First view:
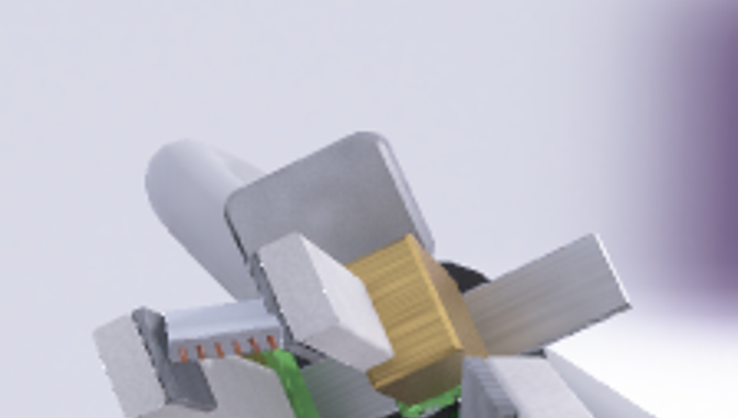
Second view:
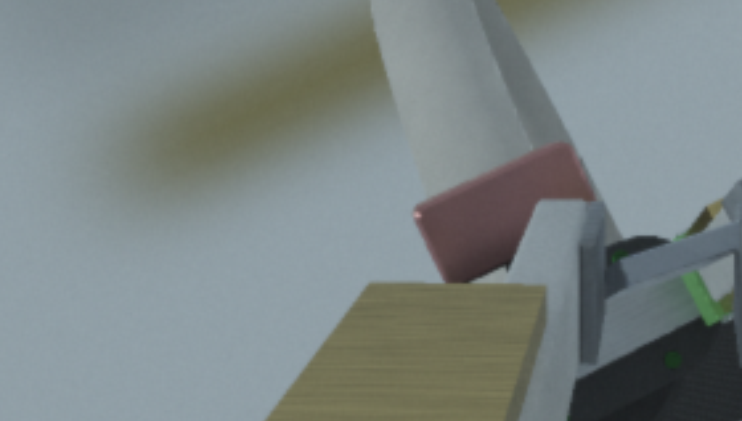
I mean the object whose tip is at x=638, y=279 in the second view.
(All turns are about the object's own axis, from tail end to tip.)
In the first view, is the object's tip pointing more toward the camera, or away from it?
Toward
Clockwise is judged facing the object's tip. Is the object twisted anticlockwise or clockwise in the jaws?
Clockwise
